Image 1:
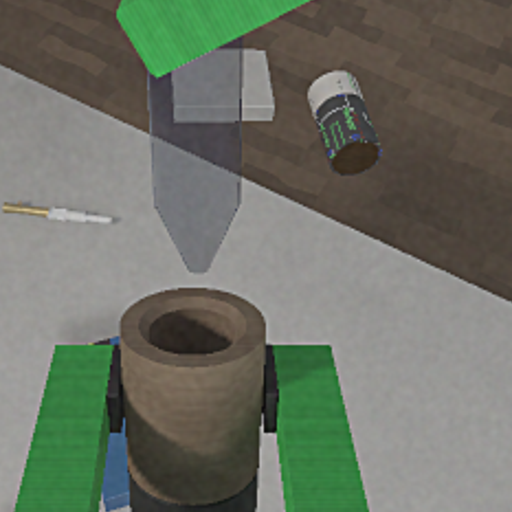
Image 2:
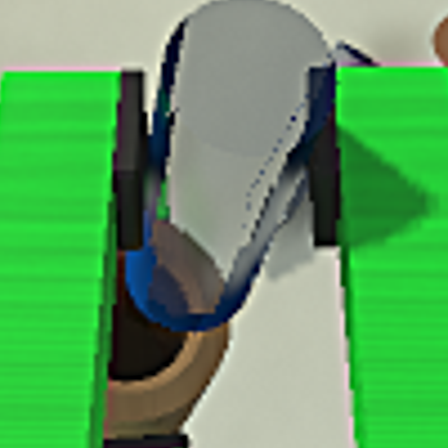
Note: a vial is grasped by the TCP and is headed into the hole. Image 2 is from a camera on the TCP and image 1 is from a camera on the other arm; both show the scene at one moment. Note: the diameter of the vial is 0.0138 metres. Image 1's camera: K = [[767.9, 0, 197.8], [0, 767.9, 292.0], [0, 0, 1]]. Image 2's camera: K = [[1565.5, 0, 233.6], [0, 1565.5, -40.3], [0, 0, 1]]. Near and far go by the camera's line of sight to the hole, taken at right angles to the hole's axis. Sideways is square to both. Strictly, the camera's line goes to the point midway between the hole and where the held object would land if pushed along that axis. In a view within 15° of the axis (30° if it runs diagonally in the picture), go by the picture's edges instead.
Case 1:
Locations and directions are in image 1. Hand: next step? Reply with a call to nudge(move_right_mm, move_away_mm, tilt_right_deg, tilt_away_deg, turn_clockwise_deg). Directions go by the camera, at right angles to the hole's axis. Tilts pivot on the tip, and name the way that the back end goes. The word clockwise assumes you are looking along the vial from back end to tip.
nudge(-1.0, -5.0, 1, 2, 0)
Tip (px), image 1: x=198, y=268
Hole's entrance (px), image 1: x=192, y=324
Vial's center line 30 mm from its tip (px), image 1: x=195, y=92
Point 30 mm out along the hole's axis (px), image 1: x=191, y=152
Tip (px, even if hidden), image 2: x=179, y=301
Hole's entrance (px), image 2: x=128, y=314
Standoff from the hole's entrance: 0.0078 m
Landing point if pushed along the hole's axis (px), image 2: x=171, y=319
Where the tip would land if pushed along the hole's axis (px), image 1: x=198, y=308
